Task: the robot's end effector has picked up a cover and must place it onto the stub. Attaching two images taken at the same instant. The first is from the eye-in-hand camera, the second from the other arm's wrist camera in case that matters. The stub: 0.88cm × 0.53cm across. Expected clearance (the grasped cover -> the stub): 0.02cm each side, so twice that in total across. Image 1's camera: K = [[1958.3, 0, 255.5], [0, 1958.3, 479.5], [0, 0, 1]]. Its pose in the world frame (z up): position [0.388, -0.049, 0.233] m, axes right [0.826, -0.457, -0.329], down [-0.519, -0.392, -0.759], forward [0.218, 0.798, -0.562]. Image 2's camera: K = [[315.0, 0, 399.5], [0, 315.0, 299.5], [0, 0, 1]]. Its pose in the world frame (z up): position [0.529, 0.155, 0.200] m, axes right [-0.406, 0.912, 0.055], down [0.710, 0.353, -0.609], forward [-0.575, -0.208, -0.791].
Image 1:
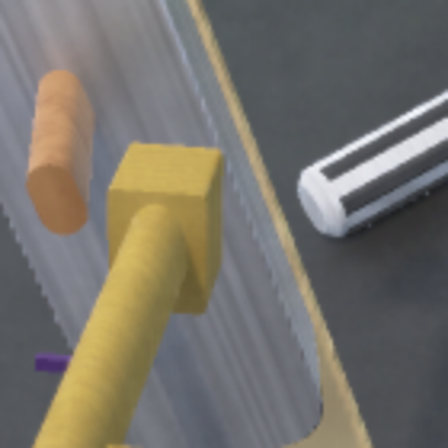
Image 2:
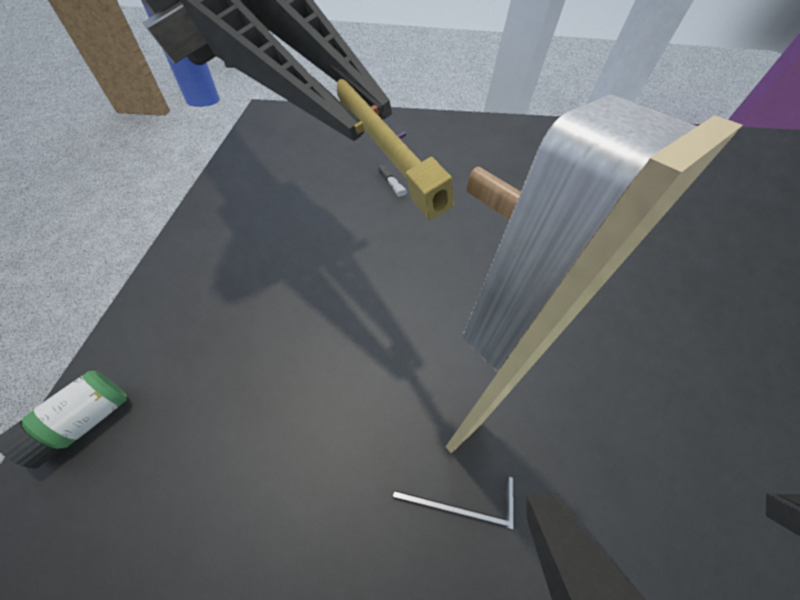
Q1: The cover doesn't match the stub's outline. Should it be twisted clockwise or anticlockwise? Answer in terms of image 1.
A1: anticlockwise
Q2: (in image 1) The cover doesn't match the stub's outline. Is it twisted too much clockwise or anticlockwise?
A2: clockwise
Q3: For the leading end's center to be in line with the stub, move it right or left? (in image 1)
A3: Left
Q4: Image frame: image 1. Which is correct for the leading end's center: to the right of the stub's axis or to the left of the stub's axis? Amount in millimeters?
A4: Right, 12.8 mm
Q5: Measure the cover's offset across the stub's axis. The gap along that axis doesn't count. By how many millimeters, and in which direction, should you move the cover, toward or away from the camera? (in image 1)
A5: 1.3 mm away from the camera
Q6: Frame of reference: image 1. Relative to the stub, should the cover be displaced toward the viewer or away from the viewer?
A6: Away from the viewer
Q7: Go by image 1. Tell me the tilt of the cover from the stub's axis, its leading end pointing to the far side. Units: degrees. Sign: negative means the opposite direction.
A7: 1
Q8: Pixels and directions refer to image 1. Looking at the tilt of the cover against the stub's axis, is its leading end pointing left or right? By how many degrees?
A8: Right, 10°
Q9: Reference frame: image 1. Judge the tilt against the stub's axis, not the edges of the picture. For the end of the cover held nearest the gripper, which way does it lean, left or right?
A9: left
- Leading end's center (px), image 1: x=176, y=203
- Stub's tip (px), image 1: x=57, y=200
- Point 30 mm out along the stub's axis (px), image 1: x=42, y=347
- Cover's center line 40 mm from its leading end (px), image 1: x=98, y=398
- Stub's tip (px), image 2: x=473, y=180
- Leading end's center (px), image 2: x=440, y=200
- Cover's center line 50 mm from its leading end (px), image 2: x=370, y=122
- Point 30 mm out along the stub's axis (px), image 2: x=413, y=142
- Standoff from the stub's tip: 1.8 mm
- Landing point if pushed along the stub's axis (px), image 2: x=444, y=203
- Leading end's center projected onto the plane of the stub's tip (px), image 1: x=176, y=195
